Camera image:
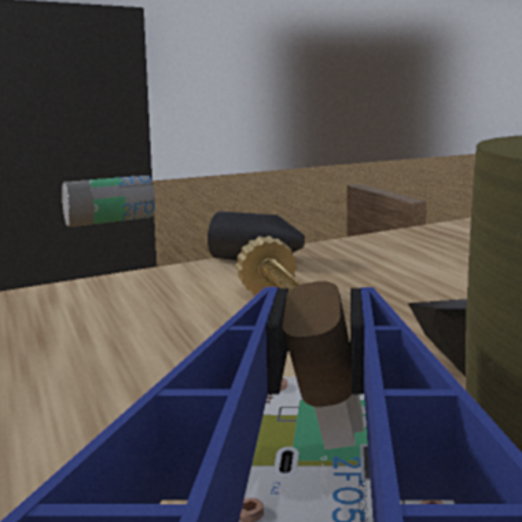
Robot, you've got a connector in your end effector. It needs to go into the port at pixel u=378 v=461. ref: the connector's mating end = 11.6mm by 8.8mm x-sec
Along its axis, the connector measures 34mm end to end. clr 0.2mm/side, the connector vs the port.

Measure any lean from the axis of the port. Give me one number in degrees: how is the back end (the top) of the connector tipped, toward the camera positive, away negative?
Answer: +17°
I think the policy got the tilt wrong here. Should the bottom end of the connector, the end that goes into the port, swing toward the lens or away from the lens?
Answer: toward
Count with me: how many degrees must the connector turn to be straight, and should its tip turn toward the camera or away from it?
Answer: 17 degrees, toward the camera.
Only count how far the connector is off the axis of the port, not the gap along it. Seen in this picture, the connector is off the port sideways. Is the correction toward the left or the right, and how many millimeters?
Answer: Toward the right, 9.0 mm
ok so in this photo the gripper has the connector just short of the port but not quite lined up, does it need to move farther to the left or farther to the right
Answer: farther to the right
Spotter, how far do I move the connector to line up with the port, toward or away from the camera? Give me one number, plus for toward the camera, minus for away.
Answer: -2.6 mm
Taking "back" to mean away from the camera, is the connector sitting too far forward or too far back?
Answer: too far forward
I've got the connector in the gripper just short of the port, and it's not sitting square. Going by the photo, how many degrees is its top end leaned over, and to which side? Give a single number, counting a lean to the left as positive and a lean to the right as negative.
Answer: 9°
